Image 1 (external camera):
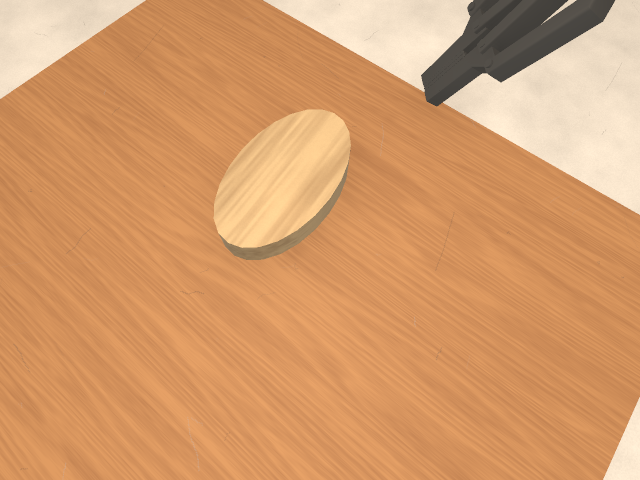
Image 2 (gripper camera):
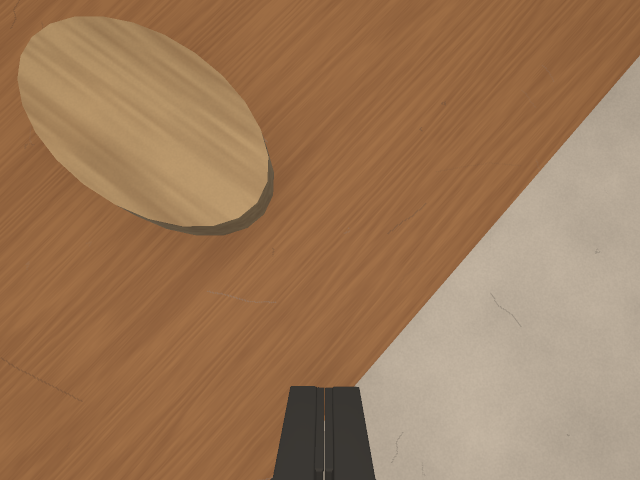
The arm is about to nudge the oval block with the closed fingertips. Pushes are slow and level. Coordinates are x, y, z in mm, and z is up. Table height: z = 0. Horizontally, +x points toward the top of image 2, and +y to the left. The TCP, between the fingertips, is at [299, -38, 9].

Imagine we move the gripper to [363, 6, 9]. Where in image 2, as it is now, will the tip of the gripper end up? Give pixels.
[200, 209]

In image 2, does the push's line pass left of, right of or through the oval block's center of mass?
Through it

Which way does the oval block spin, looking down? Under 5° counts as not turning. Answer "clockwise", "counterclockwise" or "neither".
neither
